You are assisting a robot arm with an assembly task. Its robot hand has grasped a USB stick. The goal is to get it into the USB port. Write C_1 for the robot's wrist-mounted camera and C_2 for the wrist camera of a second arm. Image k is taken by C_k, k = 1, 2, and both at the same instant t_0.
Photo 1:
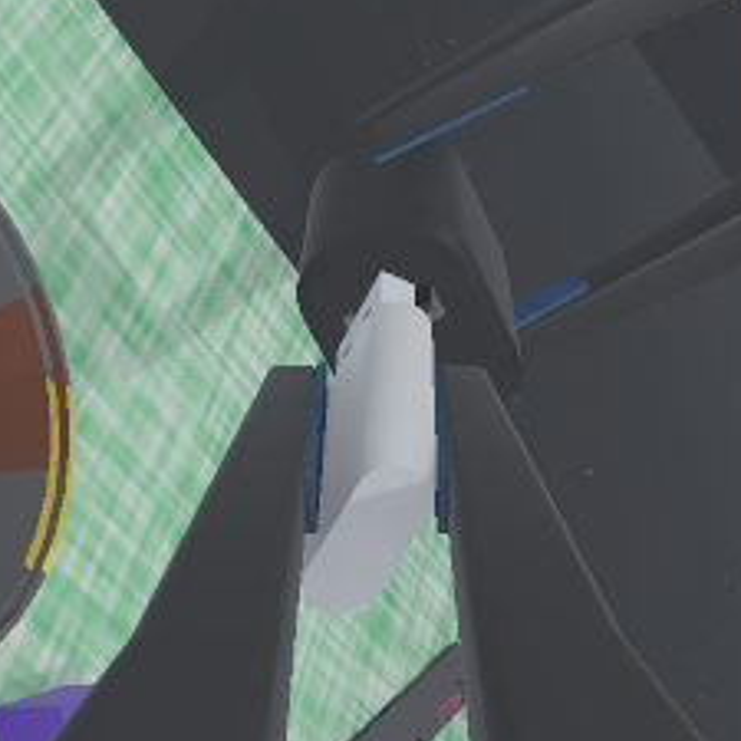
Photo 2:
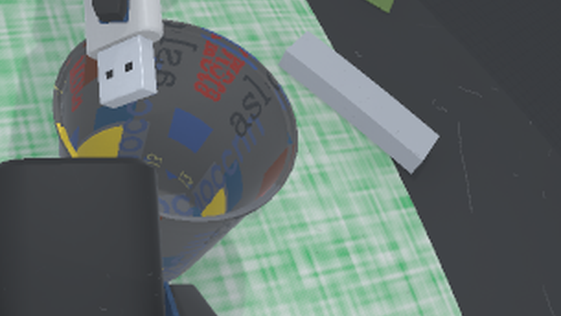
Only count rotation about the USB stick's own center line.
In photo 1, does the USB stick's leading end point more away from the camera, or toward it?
away

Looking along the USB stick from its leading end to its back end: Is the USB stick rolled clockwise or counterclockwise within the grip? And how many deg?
26° counterclockwise

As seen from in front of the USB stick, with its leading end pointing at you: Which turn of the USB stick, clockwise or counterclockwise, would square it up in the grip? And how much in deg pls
26° clockwise

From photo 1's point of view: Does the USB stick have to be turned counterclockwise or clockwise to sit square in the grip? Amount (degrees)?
26° counterclockwise

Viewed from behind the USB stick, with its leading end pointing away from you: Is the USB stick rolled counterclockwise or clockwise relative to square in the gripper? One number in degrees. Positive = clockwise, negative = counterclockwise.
26
